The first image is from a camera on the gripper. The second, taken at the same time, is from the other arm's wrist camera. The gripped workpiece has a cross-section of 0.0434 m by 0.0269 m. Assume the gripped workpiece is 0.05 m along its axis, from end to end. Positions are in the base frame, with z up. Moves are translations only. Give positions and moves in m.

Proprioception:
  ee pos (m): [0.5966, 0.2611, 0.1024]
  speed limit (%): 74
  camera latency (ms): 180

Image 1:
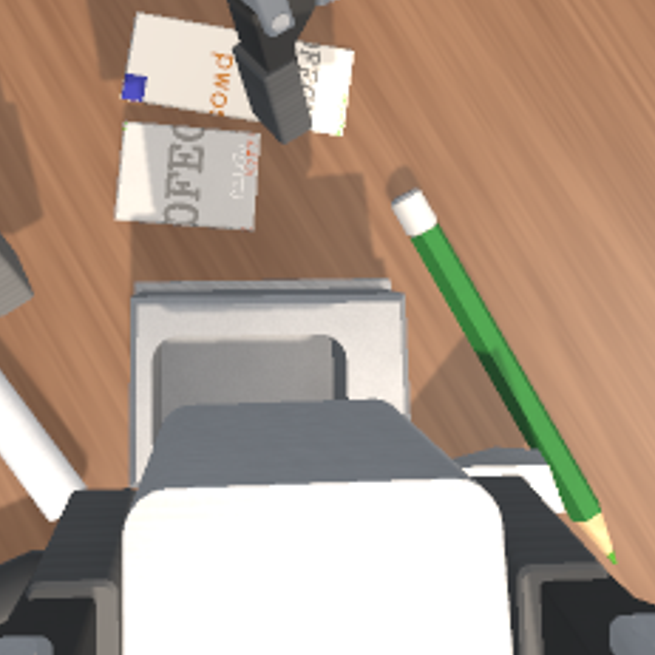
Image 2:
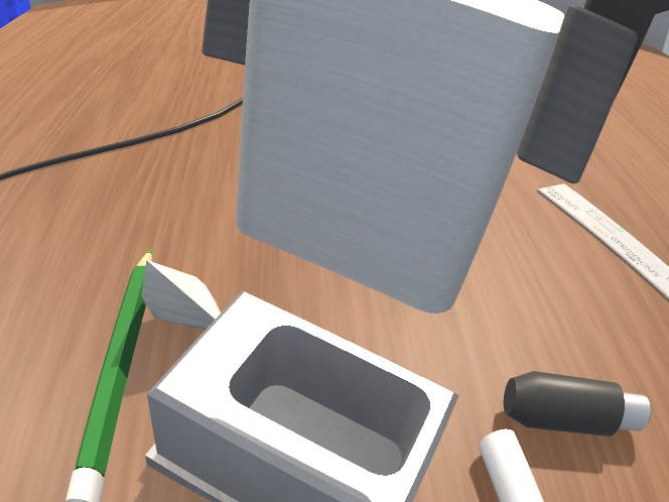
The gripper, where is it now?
[0.5966, 0.2611, 0.1024]
